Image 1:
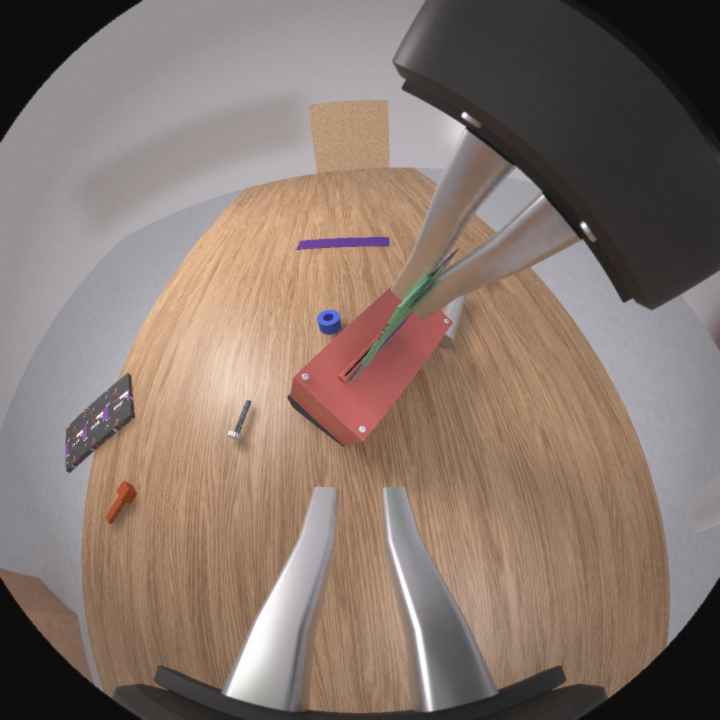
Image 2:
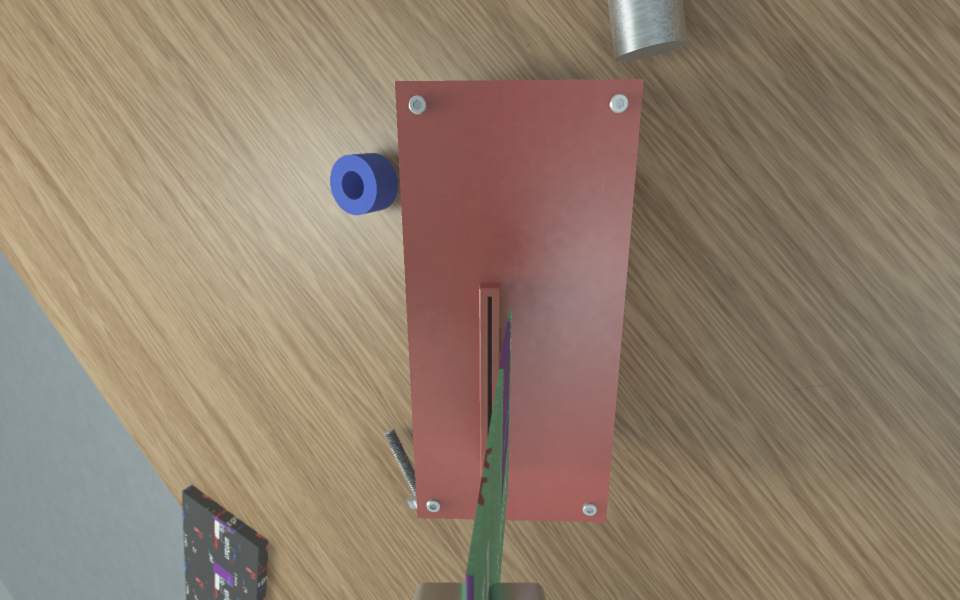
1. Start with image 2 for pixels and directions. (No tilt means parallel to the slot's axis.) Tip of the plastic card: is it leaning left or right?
Right.

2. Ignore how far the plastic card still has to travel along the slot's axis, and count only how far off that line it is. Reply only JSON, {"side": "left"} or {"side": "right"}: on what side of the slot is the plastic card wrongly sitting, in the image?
{"side": "right"}

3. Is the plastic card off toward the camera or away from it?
away

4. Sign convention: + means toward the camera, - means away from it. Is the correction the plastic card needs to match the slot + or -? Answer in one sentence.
The correction is +.

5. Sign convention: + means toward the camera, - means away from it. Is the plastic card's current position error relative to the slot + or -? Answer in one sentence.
The error is -.
